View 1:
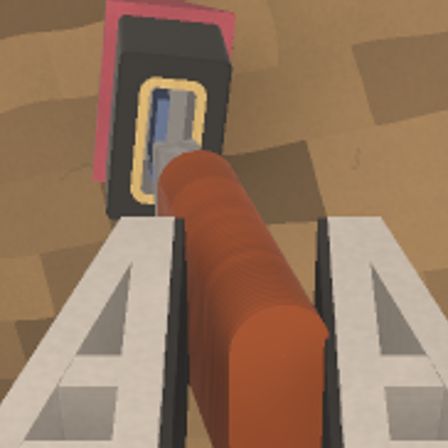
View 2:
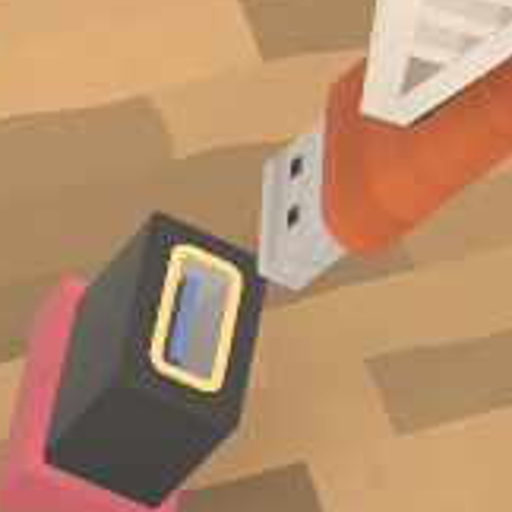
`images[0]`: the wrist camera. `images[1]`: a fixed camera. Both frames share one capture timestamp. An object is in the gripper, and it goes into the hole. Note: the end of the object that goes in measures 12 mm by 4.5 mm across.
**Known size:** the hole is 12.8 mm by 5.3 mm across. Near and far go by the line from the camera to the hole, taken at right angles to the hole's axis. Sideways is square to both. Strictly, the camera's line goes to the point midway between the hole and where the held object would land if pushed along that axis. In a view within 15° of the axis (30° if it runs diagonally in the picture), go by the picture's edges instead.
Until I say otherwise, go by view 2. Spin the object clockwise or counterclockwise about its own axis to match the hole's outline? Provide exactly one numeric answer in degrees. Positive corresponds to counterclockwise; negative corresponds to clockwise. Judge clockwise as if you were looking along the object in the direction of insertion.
-7
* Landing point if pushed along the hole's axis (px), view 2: (197, 316)
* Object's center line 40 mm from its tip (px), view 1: (262, 381)
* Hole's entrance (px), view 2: (196, 317)
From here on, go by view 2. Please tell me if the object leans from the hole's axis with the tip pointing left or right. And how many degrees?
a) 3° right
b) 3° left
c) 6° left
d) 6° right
c
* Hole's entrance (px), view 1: (168, 143)
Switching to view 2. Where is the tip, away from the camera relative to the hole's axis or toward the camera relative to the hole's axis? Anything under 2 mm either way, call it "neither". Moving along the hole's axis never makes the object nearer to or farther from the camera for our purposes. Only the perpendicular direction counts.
neither
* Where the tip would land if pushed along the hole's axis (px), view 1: (168, 142)
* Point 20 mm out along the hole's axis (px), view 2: (294, 212)
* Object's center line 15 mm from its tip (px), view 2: (374, 153)
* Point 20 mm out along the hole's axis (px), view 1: (176, 207)
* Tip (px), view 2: (279, 228)
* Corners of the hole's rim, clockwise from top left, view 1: (150, 86), (197, 91), (185, 197), (140, 193)
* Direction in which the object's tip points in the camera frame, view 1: [-0.22, -0.44, 0.87]
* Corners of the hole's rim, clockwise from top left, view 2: (183, 252), (232, 275), (210, 383), (160, 361)
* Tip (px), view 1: (175, 195)
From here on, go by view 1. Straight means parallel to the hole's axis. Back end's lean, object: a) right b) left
a
